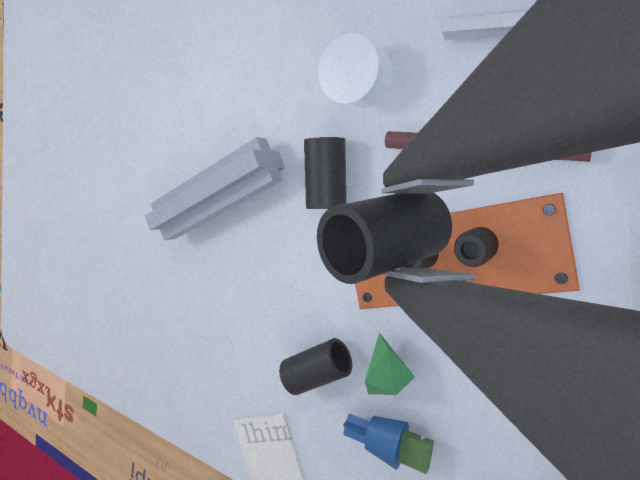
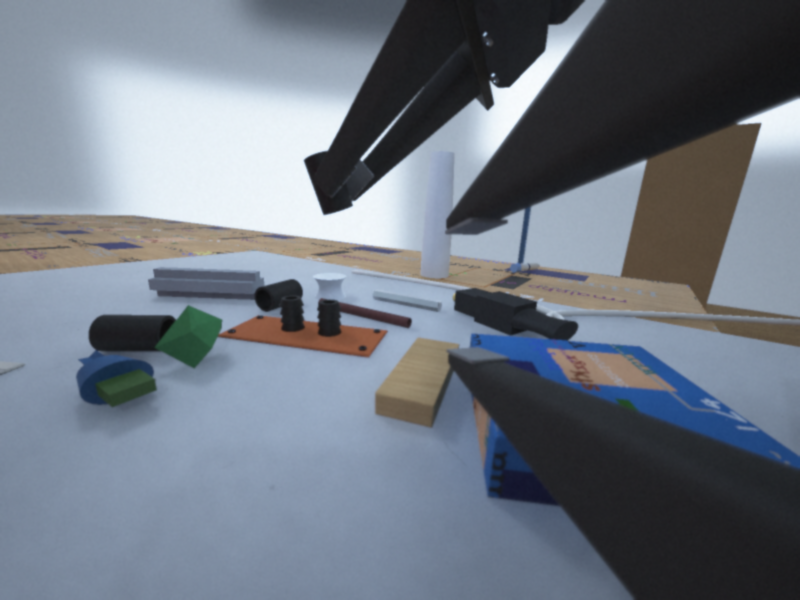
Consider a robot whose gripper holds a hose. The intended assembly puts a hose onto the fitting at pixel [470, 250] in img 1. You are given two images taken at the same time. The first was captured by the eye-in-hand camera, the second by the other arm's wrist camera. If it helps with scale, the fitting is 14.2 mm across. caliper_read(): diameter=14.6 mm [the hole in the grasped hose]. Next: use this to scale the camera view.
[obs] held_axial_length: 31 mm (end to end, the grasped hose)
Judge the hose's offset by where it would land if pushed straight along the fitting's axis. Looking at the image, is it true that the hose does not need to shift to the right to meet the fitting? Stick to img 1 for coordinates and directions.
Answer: No

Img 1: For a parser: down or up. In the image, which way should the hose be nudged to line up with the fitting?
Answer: down

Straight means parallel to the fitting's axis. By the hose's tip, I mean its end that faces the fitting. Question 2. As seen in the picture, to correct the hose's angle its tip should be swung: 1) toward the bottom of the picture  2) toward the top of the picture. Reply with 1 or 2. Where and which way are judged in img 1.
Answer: 1

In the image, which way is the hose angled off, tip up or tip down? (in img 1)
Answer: Tip up

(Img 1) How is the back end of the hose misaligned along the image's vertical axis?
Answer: Tilted down

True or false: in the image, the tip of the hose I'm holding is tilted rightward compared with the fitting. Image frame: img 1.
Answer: True

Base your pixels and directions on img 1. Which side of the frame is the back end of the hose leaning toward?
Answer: Left

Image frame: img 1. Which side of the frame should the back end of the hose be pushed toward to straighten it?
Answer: Right
